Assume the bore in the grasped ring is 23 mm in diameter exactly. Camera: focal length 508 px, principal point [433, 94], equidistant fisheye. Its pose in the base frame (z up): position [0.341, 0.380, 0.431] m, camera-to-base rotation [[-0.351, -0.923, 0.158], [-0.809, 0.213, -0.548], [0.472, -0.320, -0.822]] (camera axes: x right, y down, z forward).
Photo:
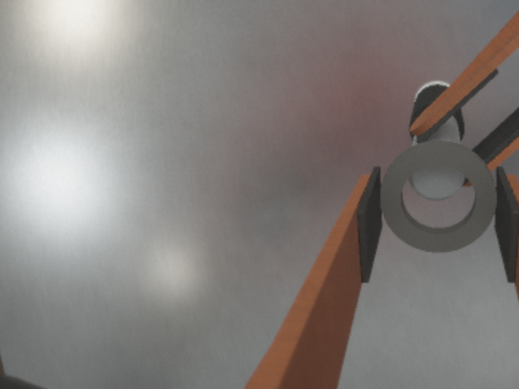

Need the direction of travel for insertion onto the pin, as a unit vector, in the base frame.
[0.32, -0.58, -0.75]
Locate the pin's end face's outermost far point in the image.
[436, 198]
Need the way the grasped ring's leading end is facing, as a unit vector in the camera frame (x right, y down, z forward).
[0.03, -0.16, 0.99]
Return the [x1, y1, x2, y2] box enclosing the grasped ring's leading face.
[382, 140, 495, 245]
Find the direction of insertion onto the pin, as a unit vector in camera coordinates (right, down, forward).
[0.01, -0.18, 0.98]
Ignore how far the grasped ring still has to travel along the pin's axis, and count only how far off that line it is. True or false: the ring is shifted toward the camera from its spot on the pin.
False
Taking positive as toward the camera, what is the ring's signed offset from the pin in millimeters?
-6 mm
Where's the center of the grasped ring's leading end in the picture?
[438, 194]
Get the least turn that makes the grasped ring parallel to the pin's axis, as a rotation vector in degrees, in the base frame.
[1, -1, 1]
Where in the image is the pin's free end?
[436, 175]
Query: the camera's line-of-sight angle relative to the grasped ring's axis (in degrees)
20.3°
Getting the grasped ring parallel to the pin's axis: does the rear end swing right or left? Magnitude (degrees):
Right, 1.2°
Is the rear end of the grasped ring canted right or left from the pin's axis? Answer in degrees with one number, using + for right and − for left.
-1.2
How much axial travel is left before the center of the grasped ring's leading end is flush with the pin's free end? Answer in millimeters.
2 mm
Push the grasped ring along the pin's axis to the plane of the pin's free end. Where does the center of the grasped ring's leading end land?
[438, 192]
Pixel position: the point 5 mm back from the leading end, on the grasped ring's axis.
[438, 200]
